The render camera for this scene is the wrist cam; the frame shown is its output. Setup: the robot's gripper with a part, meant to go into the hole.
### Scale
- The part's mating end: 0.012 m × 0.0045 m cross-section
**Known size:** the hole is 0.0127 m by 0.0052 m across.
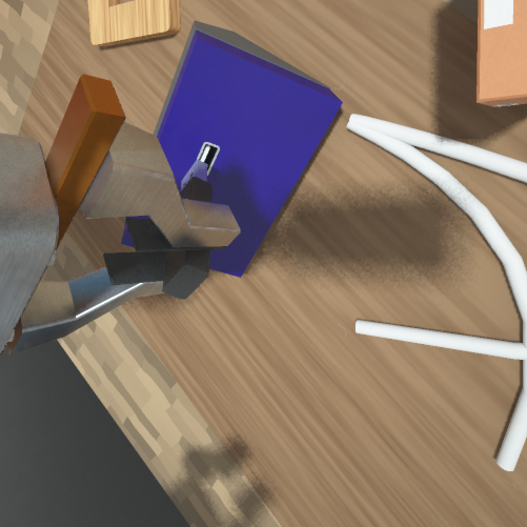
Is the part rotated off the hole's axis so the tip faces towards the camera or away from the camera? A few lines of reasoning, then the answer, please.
If it were straight, the part would be seen about 27° from end-on
It's seen about 38° from end-on
Its rear end leans 38 - 27 = 11° away from the camera, so its tip points towards the camera
So: towards
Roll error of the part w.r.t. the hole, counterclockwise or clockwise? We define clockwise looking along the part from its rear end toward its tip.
clockwise
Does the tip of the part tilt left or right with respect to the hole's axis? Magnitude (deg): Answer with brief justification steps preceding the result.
Tip at (194, 172)
50 mm back along its center line: (185, 281)
If it were straight, that would be at (198, 256)
The difference has a component of 15.7 px left
At about 3.61 px/mm, that's 15.7 / 3.61 = 4.3 mm
Its rear end leans asin(4.3 / 50) = 5° that way, so its tip points right
So: 5 deg right
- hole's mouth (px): (205, 159)
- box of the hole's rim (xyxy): [193, 143, 218, 175]
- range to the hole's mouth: 16.6 cm
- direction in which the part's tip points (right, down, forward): [0.01, -0.69, 0.72]
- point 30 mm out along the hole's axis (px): (209, 198)
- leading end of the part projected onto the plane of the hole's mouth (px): (193, 160)
